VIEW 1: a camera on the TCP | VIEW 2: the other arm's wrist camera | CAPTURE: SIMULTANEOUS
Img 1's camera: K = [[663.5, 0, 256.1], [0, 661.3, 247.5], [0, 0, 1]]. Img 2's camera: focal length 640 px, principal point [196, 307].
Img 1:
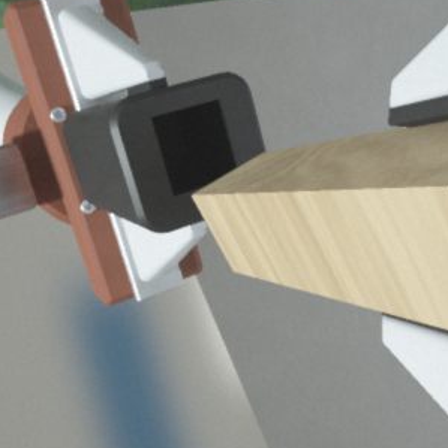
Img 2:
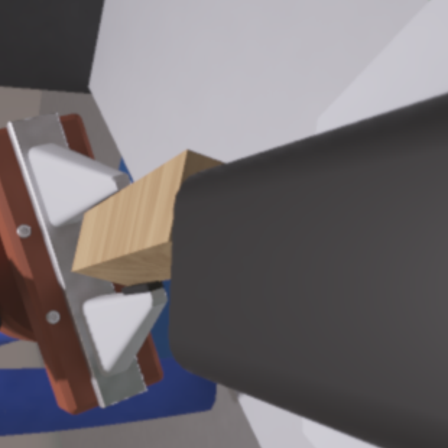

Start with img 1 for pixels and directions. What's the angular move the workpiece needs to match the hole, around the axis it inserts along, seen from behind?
12 degrees clockwise

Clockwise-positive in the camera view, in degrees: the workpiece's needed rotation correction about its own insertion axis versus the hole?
12°

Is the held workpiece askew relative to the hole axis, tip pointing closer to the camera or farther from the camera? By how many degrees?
farther, 2 degrees

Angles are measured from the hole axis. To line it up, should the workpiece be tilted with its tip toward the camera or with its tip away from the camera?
Tilt it 2° with its tip toward the camera.

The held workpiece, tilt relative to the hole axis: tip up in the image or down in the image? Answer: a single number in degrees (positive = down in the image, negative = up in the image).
4

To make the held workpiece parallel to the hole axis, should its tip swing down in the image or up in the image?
up

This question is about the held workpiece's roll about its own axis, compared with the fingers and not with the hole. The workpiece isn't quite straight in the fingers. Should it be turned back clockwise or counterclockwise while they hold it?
It should be turned back clockwise, 31 degrees.

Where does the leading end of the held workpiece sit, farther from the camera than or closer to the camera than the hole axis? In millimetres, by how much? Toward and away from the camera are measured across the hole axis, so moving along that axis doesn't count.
farther, 5.6 mm
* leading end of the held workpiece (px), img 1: [248, 211]
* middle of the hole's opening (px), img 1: [199, 146]
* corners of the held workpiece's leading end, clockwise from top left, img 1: [191, 195], [263, 152], [302, 227], [233, 271]
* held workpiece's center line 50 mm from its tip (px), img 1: [375, 216]
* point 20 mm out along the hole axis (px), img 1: [230, 146]
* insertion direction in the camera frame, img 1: [-0.41, -0.14, 0.90]
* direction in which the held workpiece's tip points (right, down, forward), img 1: [-0.38, -0.06, 0.92]
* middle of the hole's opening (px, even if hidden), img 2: [270, 283]
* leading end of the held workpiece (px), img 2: [220, 208]
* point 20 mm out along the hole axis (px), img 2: [220, 280]
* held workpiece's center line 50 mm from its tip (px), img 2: [140, 237]
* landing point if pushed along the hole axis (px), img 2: [273, 199]
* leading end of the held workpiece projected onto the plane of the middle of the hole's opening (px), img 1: [214, 203]

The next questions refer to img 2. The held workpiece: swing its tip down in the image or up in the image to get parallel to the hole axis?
down

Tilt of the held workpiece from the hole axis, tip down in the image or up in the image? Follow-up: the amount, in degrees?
up, 5 degrees

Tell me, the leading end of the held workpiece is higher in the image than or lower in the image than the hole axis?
higher
